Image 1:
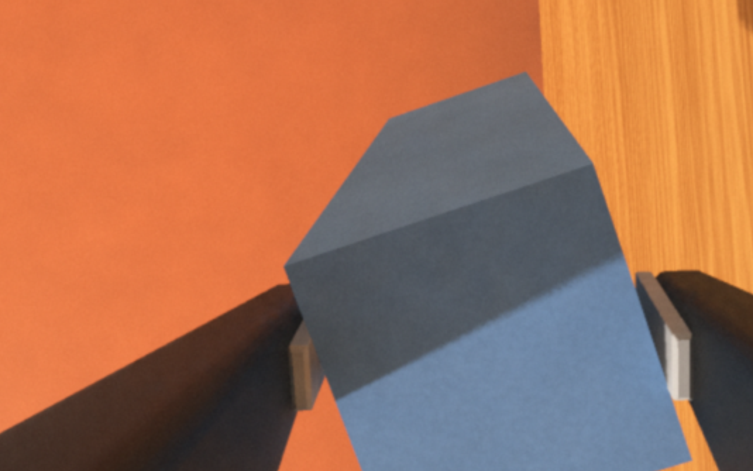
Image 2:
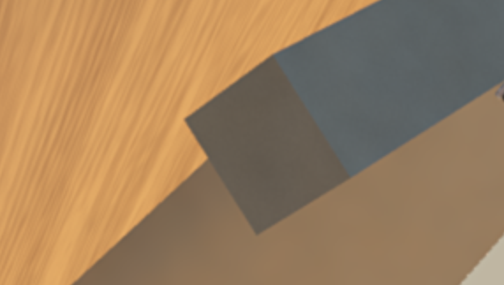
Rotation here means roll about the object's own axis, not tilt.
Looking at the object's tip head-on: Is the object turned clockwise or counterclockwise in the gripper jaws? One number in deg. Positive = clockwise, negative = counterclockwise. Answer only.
17

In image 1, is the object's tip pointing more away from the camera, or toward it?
away

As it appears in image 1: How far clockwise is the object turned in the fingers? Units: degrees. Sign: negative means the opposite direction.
-17
